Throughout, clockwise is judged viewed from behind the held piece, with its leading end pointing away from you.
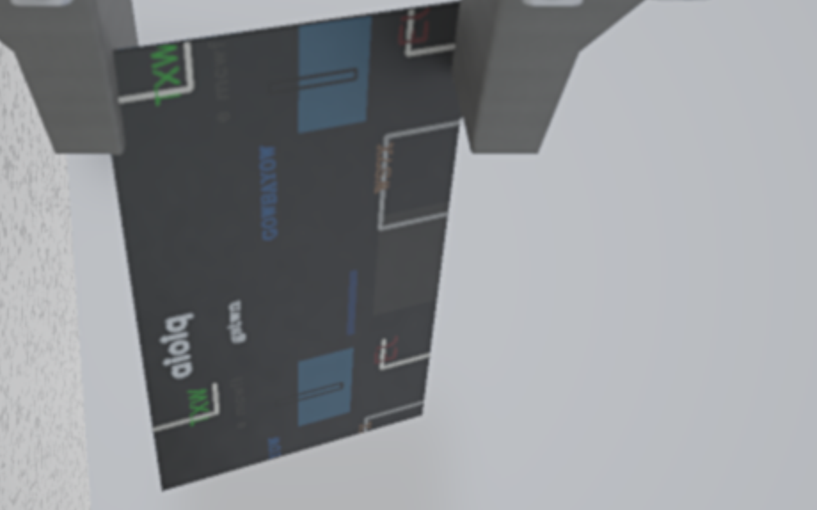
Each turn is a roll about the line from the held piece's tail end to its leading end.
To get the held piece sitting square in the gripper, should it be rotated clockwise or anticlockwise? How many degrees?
clockwise, 21°
